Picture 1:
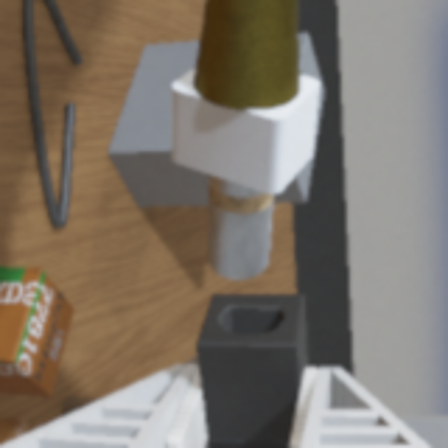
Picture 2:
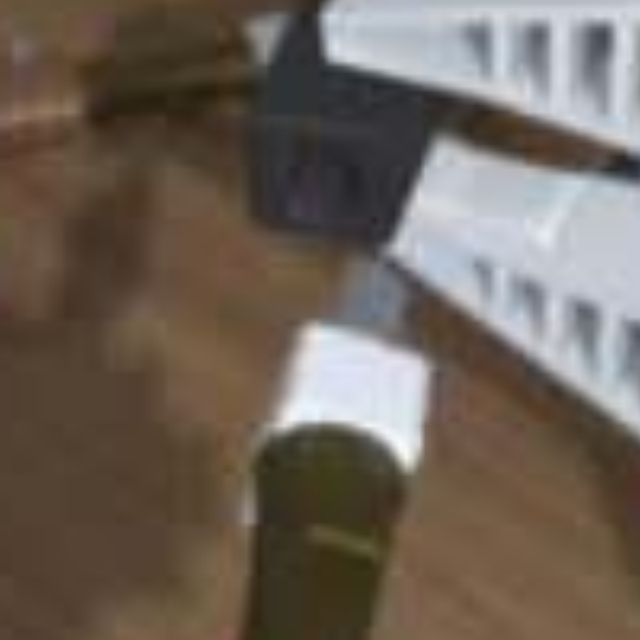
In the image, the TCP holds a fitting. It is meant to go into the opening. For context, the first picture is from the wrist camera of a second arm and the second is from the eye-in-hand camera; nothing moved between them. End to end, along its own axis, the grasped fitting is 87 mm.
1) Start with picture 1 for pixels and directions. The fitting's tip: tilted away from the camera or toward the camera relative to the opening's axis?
away

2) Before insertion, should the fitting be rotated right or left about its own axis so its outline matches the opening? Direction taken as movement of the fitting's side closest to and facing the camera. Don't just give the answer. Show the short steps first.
Across its tip, its midline runs from x=212, y=251 to x=263, y=270
Matched to the opening, that would run from x=209, y=257 to x=266, y=264
So it's rolled about 20° left
=> right

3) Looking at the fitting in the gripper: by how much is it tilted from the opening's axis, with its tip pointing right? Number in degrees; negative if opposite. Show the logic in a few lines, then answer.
Tip at x=237, y=260
30 mm back along its center line: x=248, y=55
If it were straight, that would be at x=223, y=39
The difference has a component of 23.7 px right
At about 8.51 px/mm, that's 23.7 / 8.51 = 2.8 mm
Its back end leans asin(2.8 / 30) = 5° that way, so its tip points left
=> -5

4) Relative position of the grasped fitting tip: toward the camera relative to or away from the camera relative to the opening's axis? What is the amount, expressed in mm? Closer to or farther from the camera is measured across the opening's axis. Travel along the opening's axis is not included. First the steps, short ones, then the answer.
Picture 1: tip at x=237, y=260, opening at x=252, y=317
Picture 2: tip at x=360, y=291, opening at x=316, y=183
Let g be the gap along the axis, d the offset away from picture 1's camera, and s the offset to the right in picture 1
s ≈ -1.4 mm
In picture 1 it looks 7.6 mm out along the axis: 0.85 g + 0.52 d = 7.6
In picture 2 it looks 7.7 mm across the axis (right is positive): -0.85 d - 0.52 s = 7.7
Solving: g = 14.0 mm, d = -8.2 mm
=> toward, 8.2 mm
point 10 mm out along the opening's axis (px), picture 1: x=247, y=257
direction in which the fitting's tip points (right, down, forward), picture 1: [-0.11, 0.84, 0.54]
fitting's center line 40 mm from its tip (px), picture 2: x=311, y=599
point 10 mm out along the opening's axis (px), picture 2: x=286, y=250
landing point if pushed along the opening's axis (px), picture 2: x=399, y=195
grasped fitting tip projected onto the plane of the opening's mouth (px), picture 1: x=244, y=348

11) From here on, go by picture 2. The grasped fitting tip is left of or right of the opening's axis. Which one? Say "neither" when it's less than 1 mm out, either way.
right
